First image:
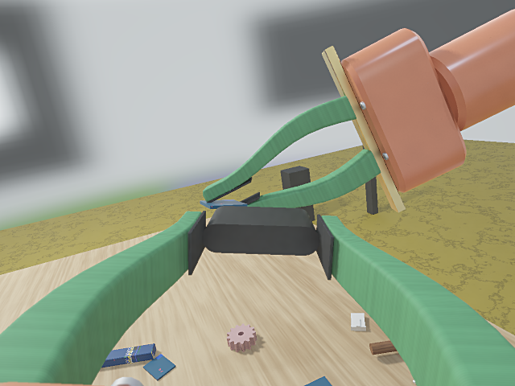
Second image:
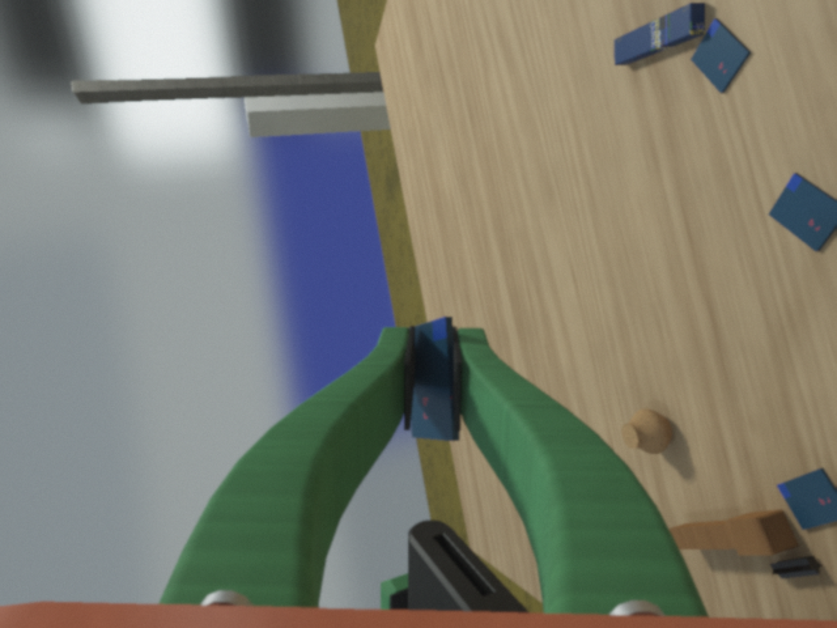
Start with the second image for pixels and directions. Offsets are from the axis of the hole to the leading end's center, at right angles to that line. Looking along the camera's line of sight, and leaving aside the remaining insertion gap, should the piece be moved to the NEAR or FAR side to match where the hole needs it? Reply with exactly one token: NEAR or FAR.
NEAR

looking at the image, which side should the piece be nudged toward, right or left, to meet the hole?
right

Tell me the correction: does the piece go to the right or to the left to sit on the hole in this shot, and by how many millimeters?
To the right, 7.8 millimeters

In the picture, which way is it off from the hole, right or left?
left

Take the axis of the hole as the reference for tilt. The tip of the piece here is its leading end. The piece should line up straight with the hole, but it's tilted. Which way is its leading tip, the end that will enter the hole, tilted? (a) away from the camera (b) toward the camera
b

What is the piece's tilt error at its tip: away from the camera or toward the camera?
The tip is off by 22° toward the camera.

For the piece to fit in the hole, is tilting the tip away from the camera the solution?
Yes

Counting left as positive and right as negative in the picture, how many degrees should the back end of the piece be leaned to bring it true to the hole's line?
-4°

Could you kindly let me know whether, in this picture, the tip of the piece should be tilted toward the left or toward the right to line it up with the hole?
The tip should be tilted toward the left.
